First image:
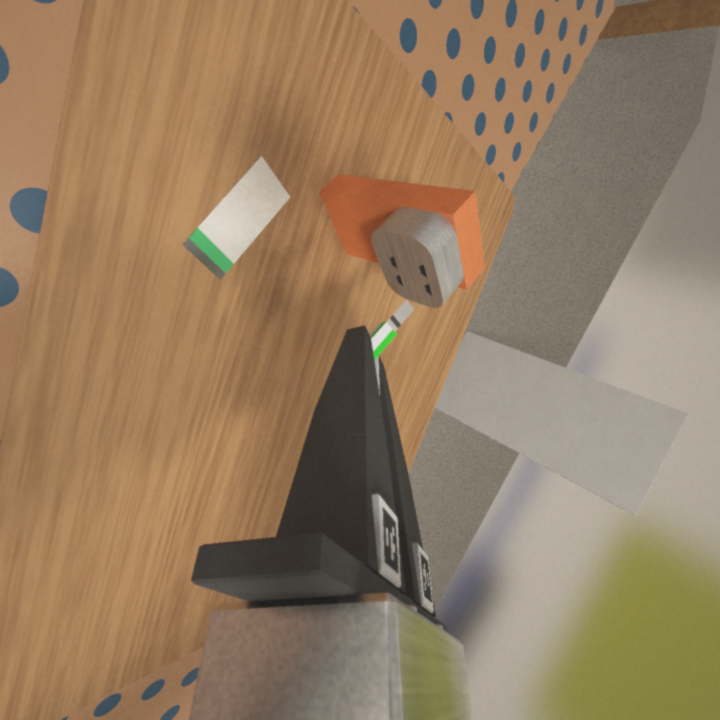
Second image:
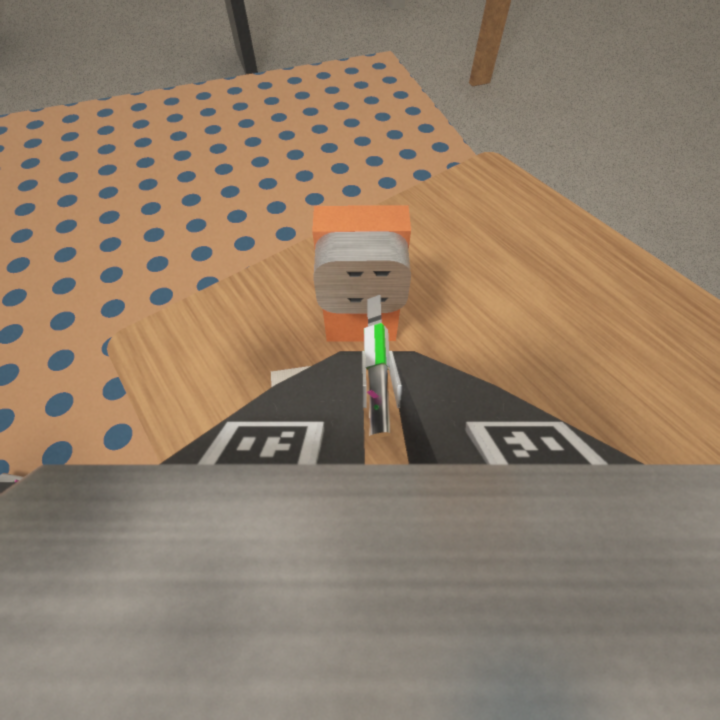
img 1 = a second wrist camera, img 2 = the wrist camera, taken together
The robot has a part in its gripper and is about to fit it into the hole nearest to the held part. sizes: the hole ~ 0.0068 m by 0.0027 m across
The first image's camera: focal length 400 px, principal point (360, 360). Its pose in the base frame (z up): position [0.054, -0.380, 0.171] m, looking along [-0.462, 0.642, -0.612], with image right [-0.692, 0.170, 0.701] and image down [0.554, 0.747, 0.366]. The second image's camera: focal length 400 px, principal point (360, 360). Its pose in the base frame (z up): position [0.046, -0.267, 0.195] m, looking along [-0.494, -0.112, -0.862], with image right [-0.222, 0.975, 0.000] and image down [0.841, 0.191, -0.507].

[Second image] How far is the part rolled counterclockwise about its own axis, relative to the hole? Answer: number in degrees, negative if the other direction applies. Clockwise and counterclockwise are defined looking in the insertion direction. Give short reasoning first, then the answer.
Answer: Across its tip, its midline runs from (368, 300) to (381, 296)
Matched to the hole, that would run from (368, 298) to (381, 298)
So it's rolled about 29° counterclockwise
=> 29
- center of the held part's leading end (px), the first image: (409, 304)
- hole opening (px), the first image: (427, 289)
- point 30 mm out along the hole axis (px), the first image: (386, 336)
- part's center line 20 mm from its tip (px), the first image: (380, 336)
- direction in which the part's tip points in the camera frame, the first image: [0.63, -0.71, 0.30]
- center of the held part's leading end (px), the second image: (374, 298)
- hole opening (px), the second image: (381, 273)
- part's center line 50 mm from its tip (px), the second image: (379, 416)
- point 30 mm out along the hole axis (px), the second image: (385, 334)
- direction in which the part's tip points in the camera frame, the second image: [-0.01, -0.86, 0.51]
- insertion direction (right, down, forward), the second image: [-0.01, -0.86, 0.51]
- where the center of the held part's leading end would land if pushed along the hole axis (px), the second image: (373, 273)
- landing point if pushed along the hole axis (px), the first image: (427, 284)
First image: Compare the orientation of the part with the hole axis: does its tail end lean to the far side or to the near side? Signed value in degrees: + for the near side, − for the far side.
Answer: 0
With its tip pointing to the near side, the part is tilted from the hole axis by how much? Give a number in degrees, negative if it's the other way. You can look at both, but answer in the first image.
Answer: 0
